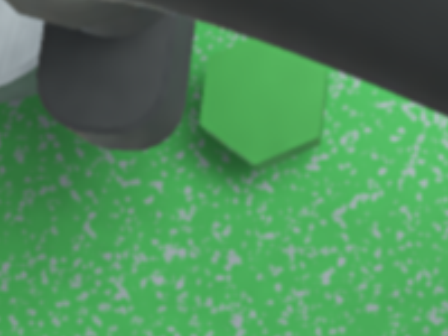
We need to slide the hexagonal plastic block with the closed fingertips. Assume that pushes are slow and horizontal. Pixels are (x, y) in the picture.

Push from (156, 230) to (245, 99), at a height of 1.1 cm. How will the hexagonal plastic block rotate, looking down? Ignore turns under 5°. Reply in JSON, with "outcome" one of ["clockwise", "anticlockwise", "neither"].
{"outcome": "clockwise"}
